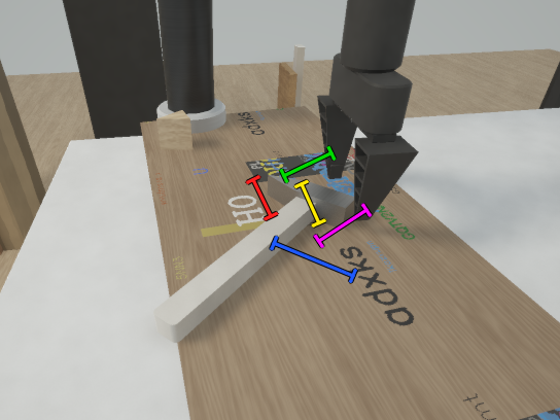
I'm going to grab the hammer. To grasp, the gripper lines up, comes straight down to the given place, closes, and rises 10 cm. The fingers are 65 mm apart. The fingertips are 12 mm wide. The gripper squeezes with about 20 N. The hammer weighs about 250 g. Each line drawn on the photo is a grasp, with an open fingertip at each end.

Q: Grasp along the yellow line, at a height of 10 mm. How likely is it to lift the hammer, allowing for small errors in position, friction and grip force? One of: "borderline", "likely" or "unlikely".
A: likely
